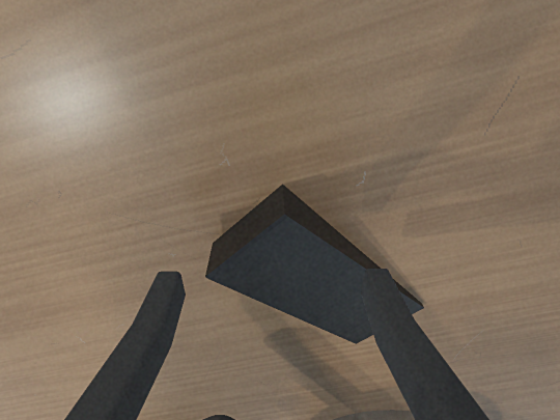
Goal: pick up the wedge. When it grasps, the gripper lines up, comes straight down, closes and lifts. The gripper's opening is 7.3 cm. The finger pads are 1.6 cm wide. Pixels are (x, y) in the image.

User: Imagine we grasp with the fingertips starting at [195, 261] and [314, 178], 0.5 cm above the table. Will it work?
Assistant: Yes.
